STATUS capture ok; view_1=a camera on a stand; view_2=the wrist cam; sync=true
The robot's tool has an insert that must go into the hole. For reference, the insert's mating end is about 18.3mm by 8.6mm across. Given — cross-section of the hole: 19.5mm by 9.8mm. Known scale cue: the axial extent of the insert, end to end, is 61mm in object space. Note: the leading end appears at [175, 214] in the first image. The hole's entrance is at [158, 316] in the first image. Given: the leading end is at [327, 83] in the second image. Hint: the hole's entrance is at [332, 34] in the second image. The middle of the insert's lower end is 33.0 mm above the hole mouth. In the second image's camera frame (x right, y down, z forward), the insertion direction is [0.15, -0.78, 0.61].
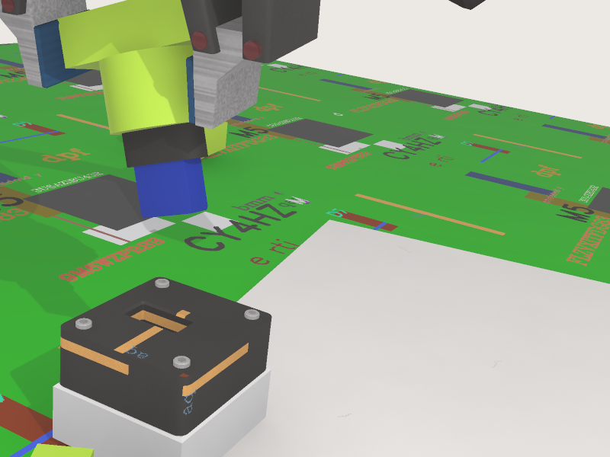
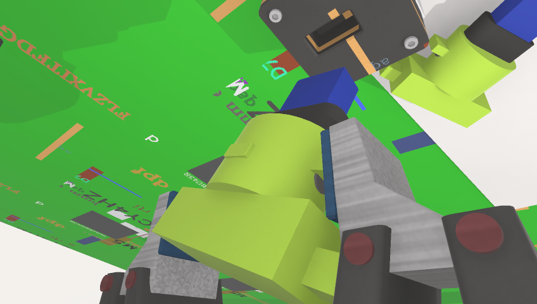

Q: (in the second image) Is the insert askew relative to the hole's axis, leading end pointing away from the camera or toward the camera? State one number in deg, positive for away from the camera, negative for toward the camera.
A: -6
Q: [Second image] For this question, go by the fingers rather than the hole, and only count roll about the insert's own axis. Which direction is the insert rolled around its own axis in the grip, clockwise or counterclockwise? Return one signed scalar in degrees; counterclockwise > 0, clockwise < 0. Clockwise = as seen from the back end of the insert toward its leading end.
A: -1
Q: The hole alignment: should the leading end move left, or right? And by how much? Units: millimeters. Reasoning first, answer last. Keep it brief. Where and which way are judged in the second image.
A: Leading end at [327, 83], hole at [332, 34]
Gap along the axis ≈ 33.0 mm
Pushed straight in, it lands at [330, 26]
Its miss has a component of 2.5 px left
Scale that way ≈ 2.7 px/mm
Offset = 2.5 / 2.7 = 0.9 mm
=> right, 0.9 mm
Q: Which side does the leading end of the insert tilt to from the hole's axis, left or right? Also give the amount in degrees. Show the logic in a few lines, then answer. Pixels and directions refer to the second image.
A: Leading end at [327, 83]
50 mm back along its center line: [249, 225]
If it were straight, that would be at [319, 235]
The difference has a component of 72.9 px left
At about 4.39 px/mm, that's 72.9 / 4.39 = 16.6 mm
Its back end leans asin(16.6 / 50) = 19° that way, so its leading end points right
=> right, 19°
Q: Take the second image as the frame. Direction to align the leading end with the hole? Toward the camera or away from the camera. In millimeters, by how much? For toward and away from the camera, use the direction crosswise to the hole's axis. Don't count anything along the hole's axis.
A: away, 3.6 mm
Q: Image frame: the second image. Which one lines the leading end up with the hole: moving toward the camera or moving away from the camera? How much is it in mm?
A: away, 3.6 mm
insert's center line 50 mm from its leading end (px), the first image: [149, 44]
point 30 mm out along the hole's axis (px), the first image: [163, 225]
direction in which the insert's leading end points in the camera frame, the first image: [0.13, 0.99, 0.10]
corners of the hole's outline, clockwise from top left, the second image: [304, 38], [349, 10], [362, 31], [317, 56]
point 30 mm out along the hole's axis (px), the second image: [330, 86]
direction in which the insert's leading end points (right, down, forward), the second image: [0.46, -0.78, 0.44]
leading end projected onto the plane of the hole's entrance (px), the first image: [168, 313]
